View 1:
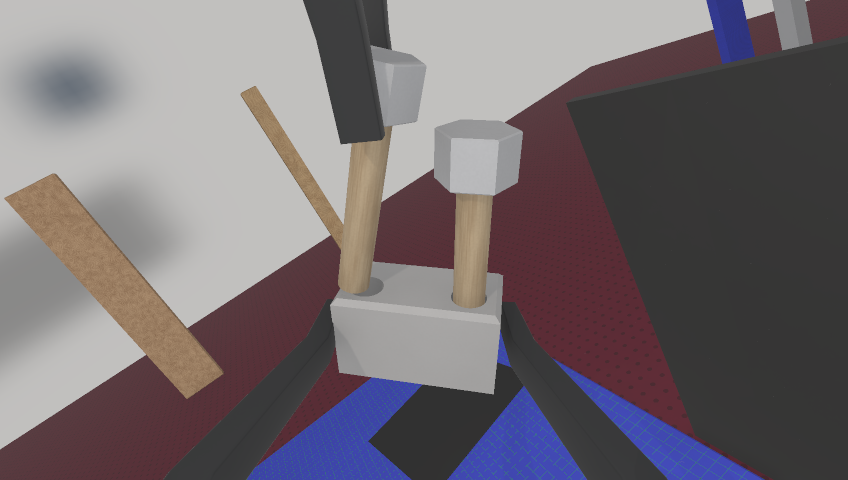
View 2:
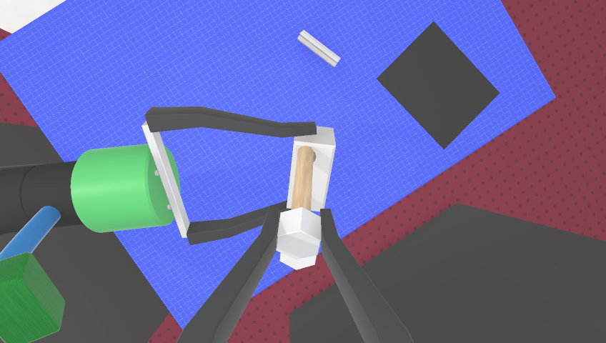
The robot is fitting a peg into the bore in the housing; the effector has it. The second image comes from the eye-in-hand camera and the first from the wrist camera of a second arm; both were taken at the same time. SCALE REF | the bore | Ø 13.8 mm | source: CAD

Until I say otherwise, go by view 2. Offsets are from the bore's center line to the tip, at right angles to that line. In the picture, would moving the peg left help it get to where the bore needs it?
No
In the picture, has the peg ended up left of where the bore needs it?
Yes
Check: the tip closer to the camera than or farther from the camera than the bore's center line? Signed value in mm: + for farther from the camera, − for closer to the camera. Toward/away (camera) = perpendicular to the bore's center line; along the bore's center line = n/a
-4.7
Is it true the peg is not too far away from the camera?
Yes
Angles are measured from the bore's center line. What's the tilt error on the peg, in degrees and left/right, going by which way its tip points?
2° right
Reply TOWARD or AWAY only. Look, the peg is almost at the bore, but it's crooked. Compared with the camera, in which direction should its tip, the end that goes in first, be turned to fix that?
AWAY
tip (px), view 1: (353, 283)
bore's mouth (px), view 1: (366, 286)
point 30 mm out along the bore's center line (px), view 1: (360, 218)
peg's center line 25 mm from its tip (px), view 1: (360, 229)
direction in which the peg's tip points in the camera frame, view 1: [-0.18, 0.84, 0.51]
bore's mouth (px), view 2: (307, 156)
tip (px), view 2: (305, 152)
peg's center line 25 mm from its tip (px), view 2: (303, 174)
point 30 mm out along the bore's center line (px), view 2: (306, 176)
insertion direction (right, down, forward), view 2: [0.02, -0.51, 0.86]
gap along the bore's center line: 2.0 mm
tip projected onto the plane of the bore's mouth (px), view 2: (305, 151)
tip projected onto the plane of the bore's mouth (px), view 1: (354, 287)
